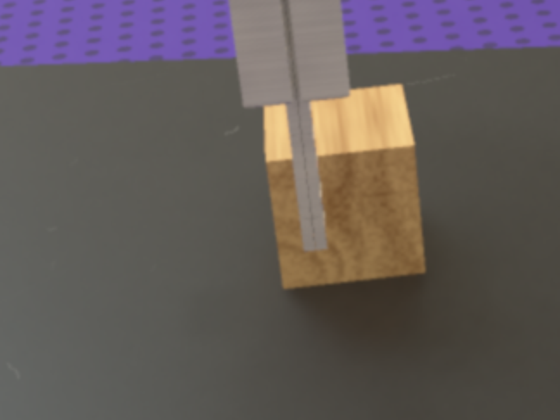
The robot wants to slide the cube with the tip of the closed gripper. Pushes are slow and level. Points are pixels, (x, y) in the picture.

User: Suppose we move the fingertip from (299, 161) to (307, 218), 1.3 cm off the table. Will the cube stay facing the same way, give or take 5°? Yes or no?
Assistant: No
